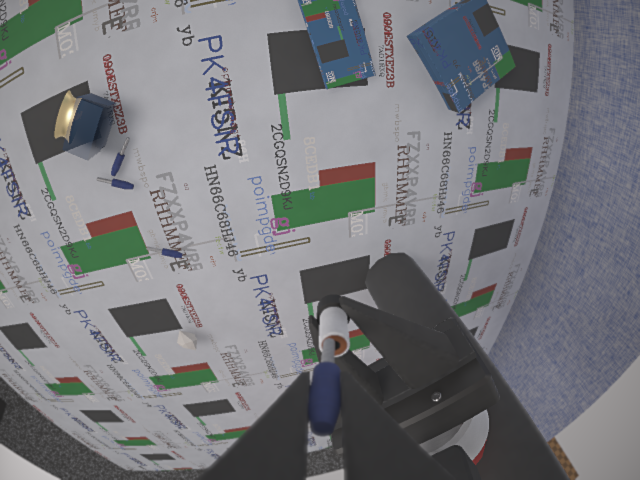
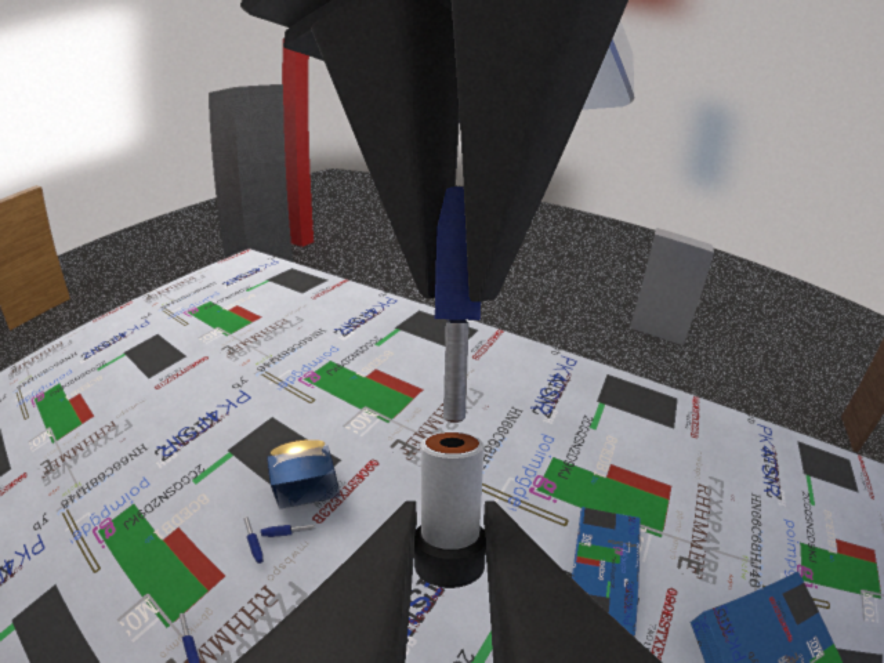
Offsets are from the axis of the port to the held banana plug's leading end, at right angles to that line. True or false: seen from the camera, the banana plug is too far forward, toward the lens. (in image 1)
True

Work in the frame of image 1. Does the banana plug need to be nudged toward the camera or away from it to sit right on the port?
Away from it

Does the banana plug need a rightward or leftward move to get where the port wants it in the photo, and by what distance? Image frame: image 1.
Rightward, 1.8 mm

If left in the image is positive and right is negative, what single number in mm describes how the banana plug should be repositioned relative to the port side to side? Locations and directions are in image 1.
-1.8 mm

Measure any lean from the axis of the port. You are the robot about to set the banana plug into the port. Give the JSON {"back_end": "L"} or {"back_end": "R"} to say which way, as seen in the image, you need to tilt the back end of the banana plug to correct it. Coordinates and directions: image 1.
{"back_end": "R"}

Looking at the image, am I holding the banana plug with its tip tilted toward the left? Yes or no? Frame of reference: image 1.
No

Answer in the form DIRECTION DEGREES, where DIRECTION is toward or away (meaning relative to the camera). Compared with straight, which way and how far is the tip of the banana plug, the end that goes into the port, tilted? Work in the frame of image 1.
away 5
